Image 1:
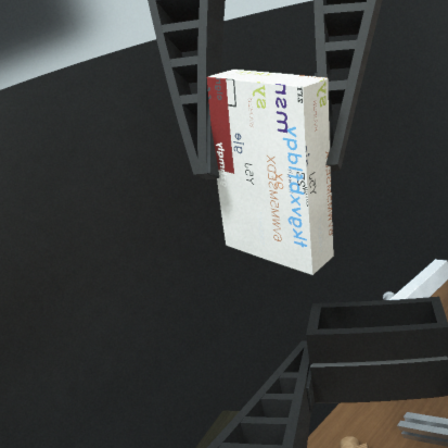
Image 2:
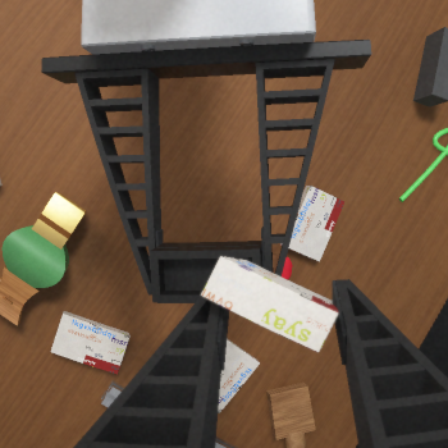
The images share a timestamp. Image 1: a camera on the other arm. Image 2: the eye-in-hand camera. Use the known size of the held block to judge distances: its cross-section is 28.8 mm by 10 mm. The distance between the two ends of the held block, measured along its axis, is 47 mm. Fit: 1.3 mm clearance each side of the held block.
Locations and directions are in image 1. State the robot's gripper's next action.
Swing the held block's back end 11 degrees away from the camera, pivoting on its leading end. Turn it 28 degrees counterclockwise, as seen from its back end. Move the held block 25.0 mm right and 5.6 mm towards the camera. Then push it straight in.
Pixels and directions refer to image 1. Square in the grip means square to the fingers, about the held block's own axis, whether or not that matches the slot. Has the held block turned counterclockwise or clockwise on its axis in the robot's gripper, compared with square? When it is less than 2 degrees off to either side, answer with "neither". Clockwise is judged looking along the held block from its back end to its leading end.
Clockwise
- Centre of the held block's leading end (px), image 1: (278, 251)
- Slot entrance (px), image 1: (376, 315)
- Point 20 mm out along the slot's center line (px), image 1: (373, 247)
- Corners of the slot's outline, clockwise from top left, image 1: (321, 307), (431, 301), (437, 322), (317, 329)
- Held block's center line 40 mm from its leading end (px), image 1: (266, 105)
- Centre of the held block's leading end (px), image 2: (282, 295)
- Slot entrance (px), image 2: (205, 277)
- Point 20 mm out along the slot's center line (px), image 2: (196, 289)
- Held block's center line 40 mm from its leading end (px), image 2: (271, 303)
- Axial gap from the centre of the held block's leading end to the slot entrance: 18.9 mm
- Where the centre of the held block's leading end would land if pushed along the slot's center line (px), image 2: (283, 283)
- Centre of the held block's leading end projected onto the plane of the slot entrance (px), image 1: (285, 313)
